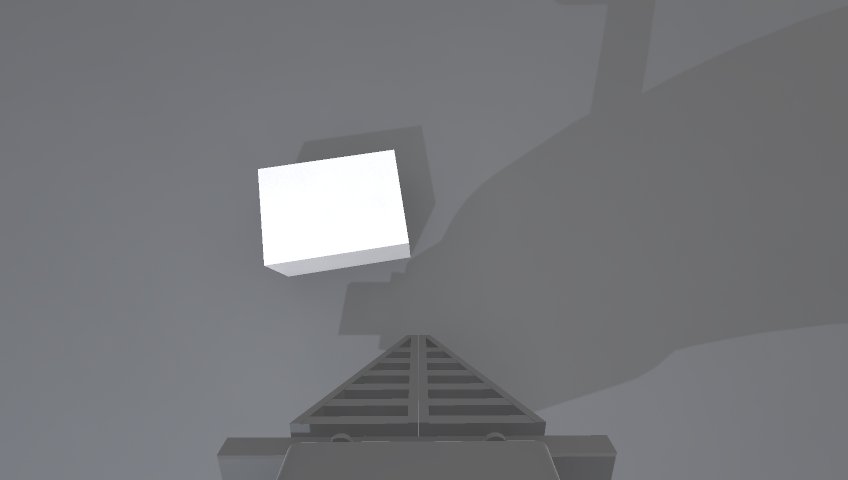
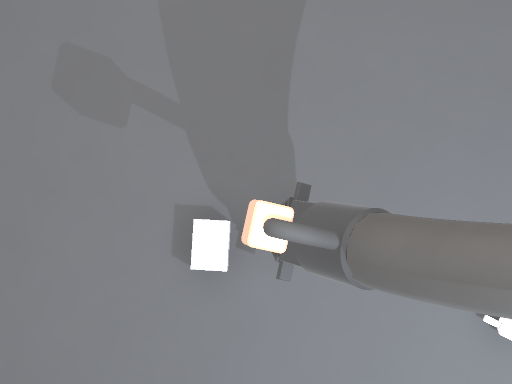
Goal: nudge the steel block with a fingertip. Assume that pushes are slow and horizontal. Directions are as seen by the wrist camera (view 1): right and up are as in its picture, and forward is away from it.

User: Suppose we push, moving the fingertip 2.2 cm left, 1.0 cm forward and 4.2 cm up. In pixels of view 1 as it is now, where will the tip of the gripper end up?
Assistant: (360, 231)

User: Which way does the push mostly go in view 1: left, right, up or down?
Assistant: up

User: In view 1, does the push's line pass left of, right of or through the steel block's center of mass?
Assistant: Right of it

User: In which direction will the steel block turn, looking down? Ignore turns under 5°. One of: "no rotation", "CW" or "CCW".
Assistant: CCW
